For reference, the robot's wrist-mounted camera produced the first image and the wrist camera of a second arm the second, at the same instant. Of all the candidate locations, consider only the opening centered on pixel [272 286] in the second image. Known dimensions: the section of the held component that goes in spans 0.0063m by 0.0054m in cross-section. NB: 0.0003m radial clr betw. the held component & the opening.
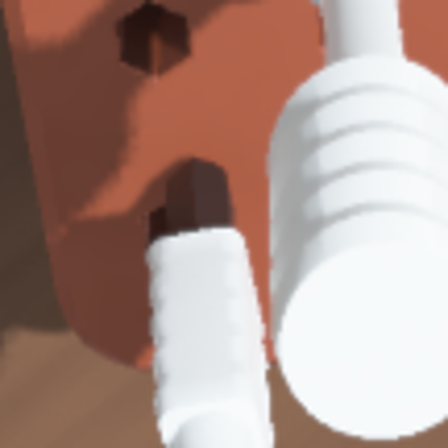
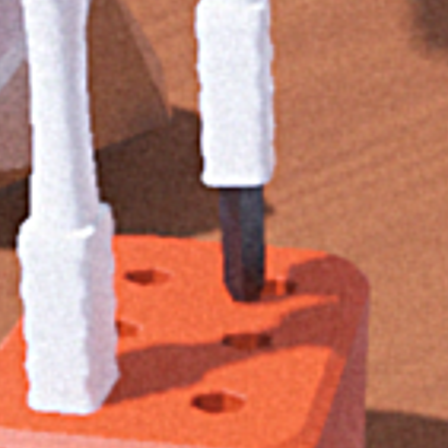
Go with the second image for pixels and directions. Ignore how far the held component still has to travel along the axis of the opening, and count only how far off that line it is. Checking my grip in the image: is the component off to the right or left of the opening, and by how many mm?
Left, 3 mm
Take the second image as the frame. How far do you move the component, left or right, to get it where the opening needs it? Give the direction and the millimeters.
3 mm right
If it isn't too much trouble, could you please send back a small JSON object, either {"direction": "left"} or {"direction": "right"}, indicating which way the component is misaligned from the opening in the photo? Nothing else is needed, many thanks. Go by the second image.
{"direction": "left"}
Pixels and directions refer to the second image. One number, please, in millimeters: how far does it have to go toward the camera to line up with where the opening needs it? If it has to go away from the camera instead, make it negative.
-5 mm
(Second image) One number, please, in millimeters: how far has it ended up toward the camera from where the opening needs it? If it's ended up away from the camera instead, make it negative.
+5 mm
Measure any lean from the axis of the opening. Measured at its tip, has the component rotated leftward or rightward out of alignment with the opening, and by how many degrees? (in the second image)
Rightward, 3°
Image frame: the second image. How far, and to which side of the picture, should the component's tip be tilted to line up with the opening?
3° to the left
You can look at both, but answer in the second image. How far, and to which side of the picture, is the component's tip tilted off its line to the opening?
3° to the right
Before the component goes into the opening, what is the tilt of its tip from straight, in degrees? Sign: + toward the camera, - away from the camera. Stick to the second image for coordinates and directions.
+3°
